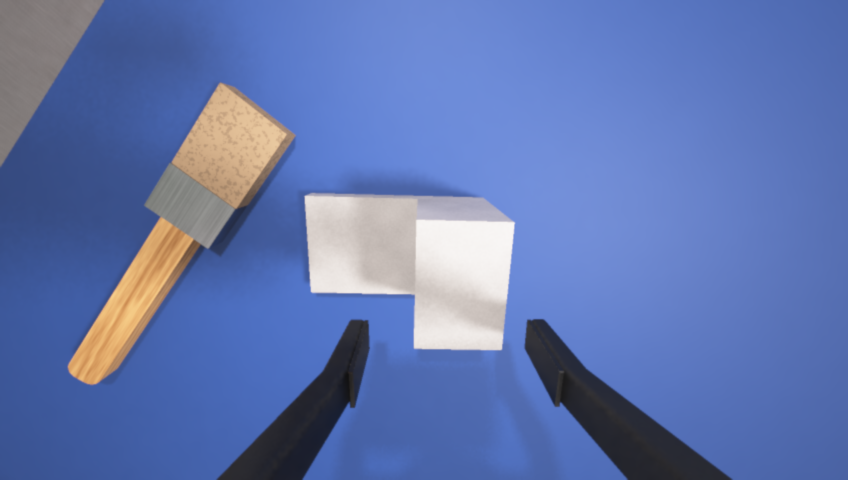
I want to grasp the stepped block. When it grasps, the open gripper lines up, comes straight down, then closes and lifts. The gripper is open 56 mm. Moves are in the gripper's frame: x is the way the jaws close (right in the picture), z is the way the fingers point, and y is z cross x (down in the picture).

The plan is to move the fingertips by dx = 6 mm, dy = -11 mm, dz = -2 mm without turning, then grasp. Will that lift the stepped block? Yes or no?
No

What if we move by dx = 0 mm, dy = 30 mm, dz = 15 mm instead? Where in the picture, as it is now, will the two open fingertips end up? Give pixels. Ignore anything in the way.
(377, 379) and (508, 378)

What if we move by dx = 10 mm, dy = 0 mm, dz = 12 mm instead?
(399, 317) and (541, 317)

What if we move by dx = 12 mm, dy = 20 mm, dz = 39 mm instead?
(407, 327) and (522, 327)

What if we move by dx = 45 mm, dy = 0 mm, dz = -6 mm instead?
(499, 342) and (660, 342)

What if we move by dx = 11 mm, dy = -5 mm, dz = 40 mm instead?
(405, 279) and (523, 279)

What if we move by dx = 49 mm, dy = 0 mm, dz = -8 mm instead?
(511, 346) and (676, 346)

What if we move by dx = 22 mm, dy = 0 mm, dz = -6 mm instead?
(430, 343) and (593, 342)

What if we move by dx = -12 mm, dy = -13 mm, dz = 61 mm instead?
(362, 249) and (469, 249)
